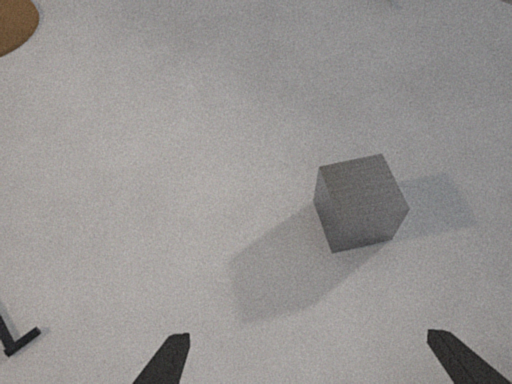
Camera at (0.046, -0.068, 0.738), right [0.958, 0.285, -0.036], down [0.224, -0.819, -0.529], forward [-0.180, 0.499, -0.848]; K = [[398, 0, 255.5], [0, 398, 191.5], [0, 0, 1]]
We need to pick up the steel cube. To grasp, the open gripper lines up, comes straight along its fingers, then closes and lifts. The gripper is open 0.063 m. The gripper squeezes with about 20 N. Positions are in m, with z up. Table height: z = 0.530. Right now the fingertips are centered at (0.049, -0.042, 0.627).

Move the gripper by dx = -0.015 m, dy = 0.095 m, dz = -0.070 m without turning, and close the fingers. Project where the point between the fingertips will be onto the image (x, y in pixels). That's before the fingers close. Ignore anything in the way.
(309, 182)

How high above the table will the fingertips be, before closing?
0.027 m

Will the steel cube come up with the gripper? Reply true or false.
false

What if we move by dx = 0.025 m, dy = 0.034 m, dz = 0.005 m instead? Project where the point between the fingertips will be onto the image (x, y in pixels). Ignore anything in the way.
(420, 240)

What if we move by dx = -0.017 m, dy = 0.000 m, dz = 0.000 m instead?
(246, 319)
